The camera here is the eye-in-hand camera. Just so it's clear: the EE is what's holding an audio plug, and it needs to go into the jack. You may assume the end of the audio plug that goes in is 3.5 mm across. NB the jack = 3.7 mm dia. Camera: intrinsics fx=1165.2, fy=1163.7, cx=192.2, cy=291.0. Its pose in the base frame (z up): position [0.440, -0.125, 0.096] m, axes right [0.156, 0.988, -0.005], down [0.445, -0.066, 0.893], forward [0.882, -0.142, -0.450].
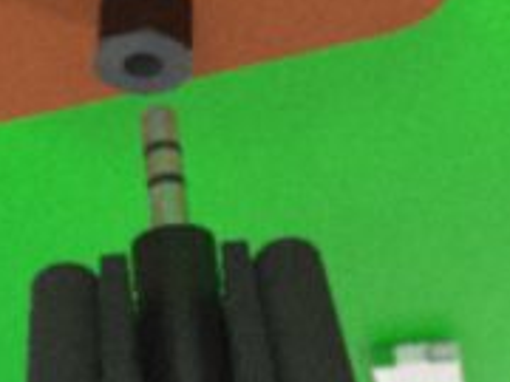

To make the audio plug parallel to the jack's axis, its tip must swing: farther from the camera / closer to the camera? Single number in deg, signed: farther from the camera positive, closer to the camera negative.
0
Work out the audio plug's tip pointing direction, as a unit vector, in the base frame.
[-0.03, -0.11, -0.99]
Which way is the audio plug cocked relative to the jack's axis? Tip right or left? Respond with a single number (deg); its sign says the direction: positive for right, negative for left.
-6
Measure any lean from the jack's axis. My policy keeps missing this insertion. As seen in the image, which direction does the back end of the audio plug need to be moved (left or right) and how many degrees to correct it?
Left, 6 degrees
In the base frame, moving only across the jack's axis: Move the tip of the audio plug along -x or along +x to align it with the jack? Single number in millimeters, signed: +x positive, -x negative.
-4.4
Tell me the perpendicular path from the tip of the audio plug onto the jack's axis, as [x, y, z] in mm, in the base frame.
[-4.4, -0.6, 0.0]
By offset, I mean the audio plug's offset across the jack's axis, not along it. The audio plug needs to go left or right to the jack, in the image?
Left
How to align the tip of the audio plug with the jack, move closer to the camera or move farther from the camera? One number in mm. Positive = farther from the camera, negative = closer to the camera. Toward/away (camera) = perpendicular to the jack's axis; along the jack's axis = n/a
-4.2
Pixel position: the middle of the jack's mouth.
(142, 65)
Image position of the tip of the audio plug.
(158, 112)
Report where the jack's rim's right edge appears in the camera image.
(163, 66)
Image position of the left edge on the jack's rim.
(122, 64)
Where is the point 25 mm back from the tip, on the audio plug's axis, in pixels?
(185, 359)
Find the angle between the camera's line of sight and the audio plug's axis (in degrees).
55 degrees
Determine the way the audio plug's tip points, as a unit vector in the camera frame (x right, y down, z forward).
[-0.11, -0.89, 0.44]
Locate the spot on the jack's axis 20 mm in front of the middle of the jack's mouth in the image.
(137, 260)
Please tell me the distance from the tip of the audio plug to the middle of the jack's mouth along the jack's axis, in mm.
2.1 mm
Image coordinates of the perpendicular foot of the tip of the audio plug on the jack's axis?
(142, 84)
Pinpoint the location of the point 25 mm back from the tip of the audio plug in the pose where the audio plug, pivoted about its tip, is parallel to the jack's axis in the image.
(152, 359)
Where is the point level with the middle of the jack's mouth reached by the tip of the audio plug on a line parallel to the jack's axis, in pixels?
(158, 93)
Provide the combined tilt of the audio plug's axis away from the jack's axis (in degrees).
6 degrees
